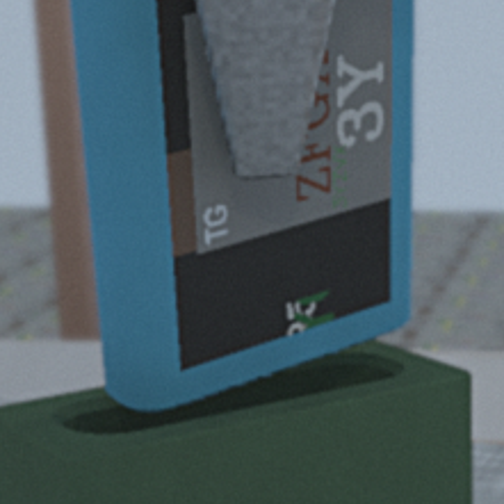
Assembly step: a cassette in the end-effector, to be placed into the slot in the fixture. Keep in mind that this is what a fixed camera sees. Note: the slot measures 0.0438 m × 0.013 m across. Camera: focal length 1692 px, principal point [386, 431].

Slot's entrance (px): [235, 389]
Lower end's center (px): [264, 354]
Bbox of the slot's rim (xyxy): [64, 355, 394, 430]
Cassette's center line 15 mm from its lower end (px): [260, 243]
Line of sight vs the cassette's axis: 62.6°
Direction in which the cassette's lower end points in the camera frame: [0.00, 0.87, 0.50]
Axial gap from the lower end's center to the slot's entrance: 3 mm
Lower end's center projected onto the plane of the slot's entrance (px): [265, 378]
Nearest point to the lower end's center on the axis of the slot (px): [234, 365]
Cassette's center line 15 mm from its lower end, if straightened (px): [259, 235]

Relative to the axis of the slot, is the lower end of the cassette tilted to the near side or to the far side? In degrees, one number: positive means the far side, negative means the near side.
12.5

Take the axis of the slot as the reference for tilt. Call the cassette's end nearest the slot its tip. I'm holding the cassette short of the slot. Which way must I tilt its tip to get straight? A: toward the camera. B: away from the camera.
A

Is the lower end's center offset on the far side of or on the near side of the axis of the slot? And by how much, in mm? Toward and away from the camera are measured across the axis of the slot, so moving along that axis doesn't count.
5 mm to the far side

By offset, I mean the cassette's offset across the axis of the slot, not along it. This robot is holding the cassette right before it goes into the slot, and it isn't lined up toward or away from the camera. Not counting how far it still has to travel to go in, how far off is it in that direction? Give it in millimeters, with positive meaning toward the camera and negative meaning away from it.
-5 mm

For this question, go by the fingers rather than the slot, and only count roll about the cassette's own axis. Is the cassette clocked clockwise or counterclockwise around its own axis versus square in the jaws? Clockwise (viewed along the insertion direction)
Counterclockwise
